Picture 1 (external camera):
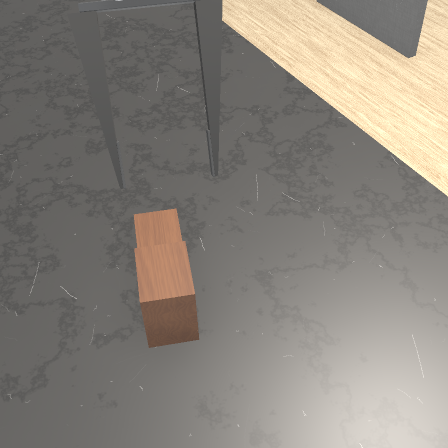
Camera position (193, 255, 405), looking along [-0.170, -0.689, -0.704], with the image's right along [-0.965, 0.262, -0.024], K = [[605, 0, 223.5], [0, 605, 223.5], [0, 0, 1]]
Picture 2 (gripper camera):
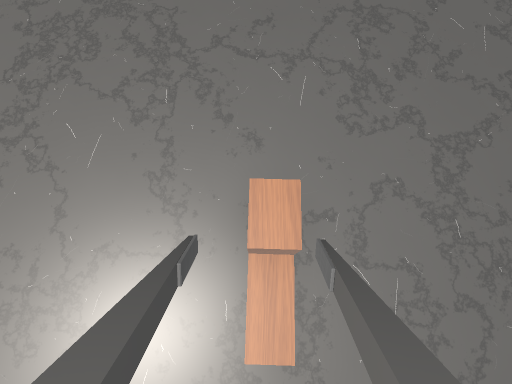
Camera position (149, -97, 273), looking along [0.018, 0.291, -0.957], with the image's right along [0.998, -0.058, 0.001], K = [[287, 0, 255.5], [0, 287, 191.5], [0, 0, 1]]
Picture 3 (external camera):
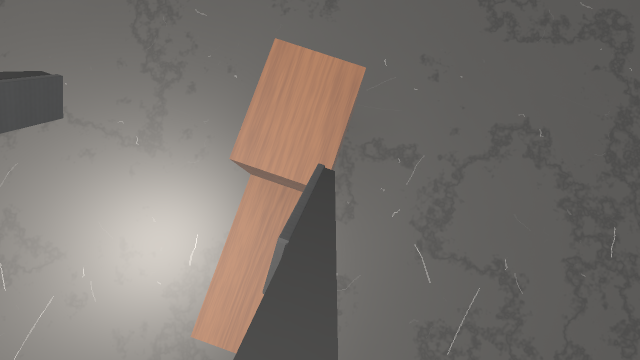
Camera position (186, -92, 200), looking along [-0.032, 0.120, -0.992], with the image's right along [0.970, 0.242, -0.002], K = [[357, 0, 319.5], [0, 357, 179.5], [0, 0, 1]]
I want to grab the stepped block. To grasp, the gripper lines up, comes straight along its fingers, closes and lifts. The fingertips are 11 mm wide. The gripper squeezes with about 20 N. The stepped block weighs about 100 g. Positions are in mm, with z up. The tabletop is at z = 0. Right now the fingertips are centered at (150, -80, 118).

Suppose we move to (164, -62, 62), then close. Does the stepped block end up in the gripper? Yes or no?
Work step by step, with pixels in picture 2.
Open fingertips: (230, 226) and (315, 229)
Their height above the table: 62 mm
Way in: clear.
Between the pads: nothing. They close 1 mm short of it.
Answer: No

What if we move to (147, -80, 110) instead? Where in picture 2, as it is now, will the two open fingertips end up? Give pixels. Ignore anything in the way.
(193, 245) and (306, 249)

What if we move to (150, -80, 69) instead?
(211, 251) and (301, 254)

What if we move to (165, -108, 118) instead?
(226, 297) and (350, 301)
